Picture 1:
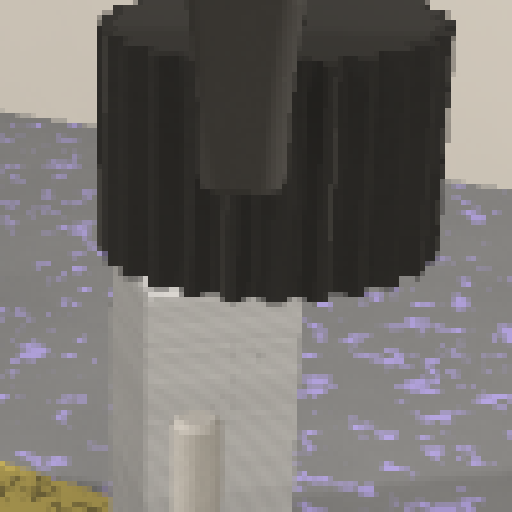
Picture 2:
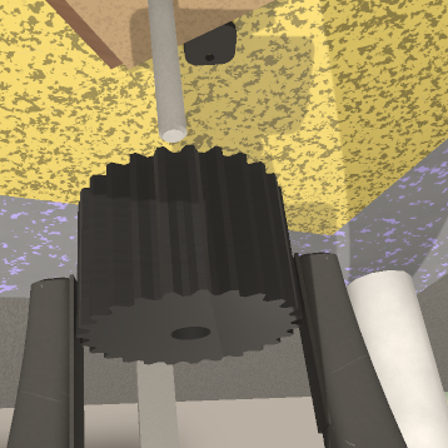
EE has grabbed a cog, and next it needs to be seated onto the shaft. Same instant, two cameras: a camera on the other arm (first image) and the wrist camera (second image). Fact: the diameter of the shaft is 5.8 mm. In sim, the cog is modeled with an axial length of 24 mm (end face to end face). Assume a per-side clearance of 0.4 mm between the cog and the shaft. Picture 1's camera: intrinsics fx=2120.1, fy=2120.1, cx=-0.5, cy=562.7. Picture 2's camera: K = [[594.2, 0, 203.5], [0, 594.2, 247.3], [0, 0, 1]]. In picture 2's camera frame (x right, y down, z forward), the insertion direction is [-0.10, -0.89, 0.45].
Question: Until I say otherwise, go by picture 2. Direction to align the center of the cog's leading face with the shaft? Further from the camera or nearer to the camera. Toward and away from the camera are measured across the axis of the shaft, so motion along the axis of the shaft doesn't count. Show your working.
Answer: Picture 2: leading end at [180, 205], shaft at [173, 136]
Picture 1: leading end at [267, 245], shaft at [197, 417]
Let g be the gap along the axis, d the offset away from picture 2's camera, and s the offset to the right in picture 2
s ≈ 0.2 mm
In picture 2 it looks 12.2 mm out along the axis: 0.79 g + 0.61 d = 12.2
In picture 1 it looks 6.9 mm across the axis (right is positive): -0.99 d - 0.16 s = 6.9
Solving: g = 20.8 mm, d = -7.0 mm
Answer: further
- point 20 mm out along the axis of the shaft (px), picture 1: [202, 248]
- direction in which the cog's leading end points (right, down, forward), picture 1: [0.03, 0.89, 0.46]
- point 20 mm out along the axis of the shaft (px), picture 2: [181, 220]
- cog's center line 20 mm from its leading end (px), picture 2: [189, 310]
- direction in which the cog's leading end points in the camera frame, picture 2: [-0.08, -0.89, 0.44]
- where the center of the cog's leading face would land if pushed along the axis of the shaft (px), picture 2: [172, 113]
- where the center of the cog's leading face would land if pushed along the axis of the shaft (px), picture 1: [260, 423]
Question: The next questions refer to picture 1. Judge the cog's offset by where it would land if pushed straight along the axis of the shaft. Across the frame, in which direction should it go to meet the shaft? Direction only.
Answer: left
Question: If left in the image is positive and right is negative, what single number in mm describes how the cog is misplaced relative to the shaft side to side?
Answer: -6.9 mm
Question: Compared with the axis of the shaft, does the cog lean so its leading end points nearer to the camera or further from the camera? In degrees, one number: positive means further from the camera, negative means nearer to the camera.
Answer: -1
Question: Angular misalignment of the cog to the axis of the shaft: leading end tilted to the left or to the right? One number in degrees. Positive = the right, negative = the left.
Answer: 0
